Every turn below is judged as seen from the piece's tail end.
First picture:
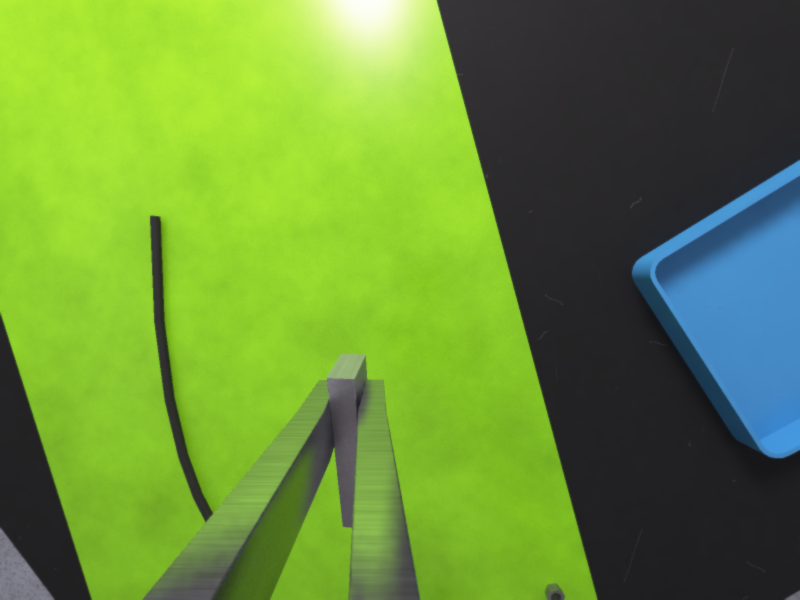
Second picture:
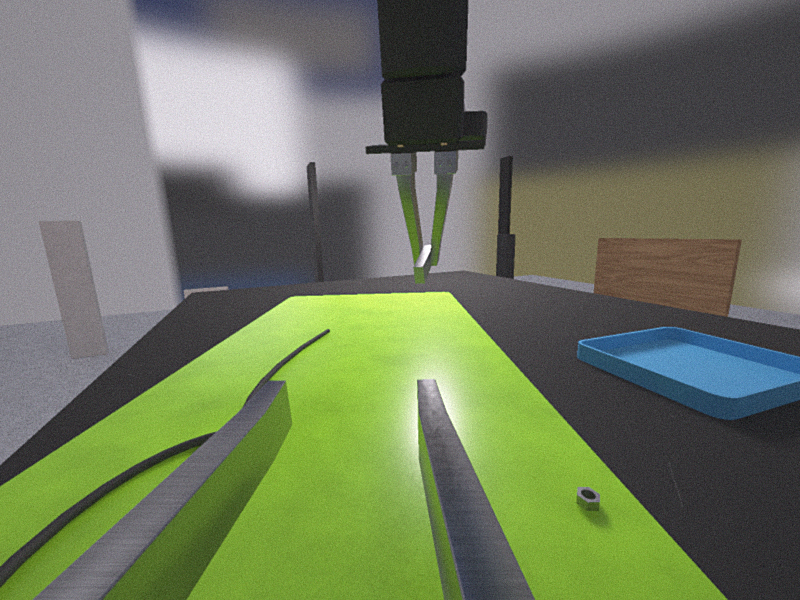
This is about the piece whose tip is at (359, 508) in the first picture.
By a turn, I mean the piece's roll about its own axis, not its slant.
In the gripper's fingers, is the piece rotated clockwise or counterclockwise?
Clockwise
